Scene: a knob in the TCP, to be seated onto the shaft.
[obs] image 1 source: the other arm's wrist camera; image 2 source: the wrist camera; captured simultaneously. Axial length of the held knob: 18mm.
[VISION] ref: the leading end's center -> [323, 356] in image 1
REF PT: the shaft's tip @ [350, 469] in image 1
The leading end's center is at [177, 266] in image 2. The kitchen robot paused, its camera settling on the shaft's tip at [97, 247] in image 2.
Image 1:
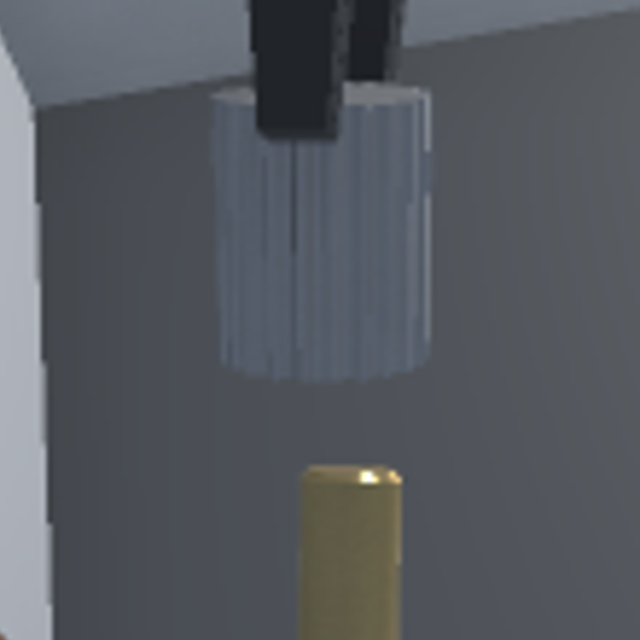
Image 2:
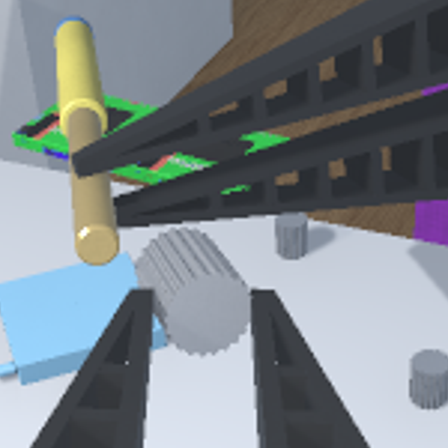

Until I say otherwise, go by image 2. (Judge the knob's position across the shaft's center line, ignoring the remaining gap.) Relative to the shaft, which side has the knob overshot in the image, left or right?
Right
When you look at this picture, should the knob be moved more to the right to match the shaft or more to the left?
left
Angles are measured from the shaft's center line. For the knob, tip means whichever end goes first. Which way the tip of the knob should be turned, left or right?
It should be turned to the right.
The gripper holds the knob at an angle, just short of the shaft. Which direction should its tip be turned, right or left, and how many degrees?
Right, 9.7 degrees
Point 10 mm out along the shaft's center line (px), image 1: [353, 338]
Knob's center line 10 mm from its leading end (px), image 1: [323, 212]
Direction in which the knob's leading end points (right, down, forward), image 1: [0.01, 0.92, 0.39]
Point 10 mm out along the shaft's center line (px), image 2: [100, 272]
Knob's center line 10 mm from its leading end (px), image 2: [194, 292]
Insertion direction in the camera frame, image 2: [-0.11, -0.44, 0.89]
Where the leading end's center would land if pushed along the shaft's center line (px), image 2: [171, 243]
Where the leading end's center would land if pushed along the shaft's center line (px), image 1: [321, 490]
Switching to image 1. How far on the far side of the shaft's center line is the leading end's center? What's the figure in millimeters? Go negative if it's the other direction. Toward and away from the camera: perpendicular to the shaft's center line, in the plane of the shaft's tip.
-12.8
